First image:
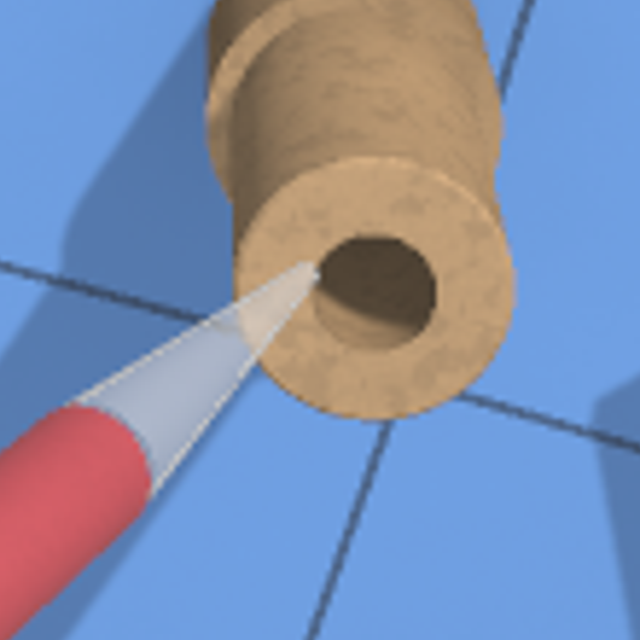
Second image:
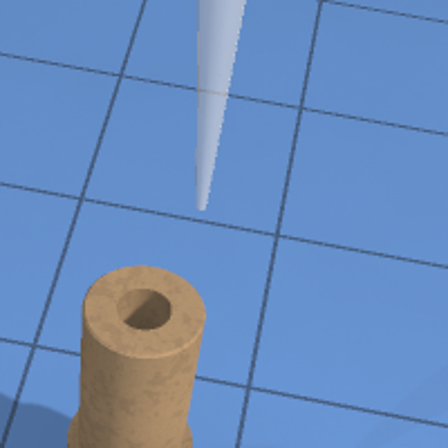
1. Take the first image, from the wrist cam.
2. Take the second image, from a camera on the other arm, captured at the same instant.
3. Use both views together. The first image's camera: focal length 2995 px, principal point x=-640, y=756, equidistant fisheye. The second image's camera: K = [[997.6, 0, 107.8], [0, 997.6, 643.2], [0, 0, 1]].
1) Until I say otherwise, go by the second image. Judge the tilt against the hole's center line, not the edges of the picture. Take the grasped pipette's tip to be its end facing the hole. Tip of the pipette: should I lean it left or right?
Left.
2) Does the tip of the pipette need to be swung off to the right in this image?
No.
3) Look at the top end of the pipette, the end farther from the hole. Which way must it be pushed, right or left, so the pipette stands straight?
Right
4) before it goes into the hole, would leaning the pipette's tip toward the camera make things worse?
yes
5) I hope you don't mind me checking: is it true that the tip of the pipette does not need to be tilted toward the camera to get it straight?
Yes
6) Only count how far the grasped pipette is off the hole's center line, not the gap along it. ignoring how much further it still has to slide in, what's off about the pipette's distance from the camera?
it's too far
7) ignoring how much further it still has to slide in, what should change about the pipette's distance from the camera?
make it closer
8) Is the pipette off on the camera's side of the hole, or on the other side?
the other side
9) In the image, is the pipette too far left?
No
